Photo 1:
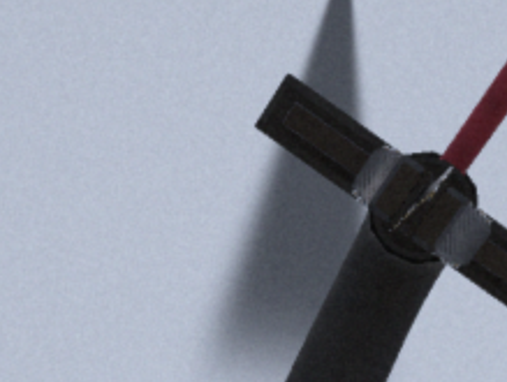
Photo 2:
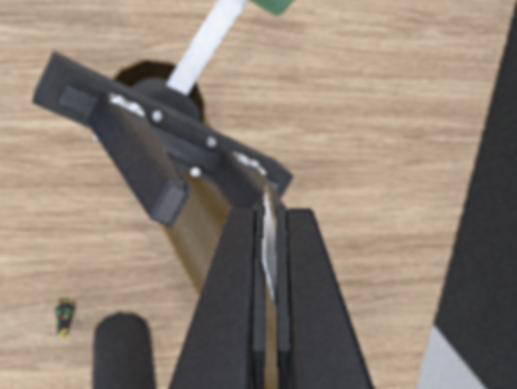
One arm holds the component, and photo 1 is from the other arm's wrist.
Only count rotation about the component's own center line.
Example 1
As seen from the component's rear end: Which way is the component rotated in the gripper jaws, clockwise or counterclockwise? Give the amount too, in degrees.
Counterclockwise, 12°
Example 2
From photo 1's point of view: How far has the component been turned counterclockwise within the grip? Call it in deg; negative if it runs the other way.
-12
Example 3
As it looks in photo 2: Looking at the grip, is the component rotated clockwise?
No
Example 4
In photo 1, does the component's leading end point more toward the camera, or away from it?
Toward
